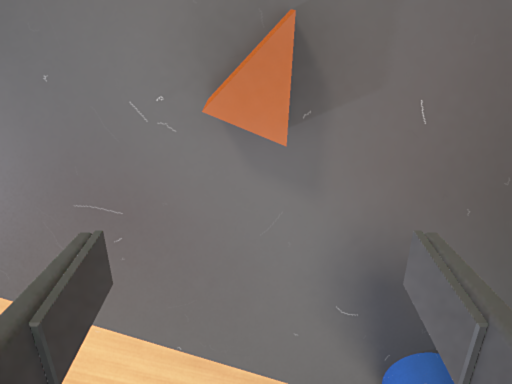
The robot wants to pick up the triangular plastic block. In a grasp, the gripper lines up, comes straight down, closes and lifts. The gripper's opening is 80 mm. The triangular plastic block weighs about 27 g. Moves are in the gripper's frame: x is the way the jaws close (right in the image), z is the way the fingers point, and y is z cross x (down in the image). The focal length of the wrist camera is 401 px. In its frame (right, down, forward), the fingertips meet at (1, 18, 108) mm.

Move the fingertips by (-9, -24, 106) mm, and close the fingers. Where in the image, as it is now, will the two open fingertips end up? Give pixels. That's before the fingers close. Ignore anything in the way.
(156, 89) and (322, 88)

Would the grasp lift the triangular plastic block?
Yes.

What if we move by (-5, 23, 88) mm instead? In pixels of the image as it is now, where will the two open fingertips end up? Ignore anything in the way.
(167, 193) and (330, 192)
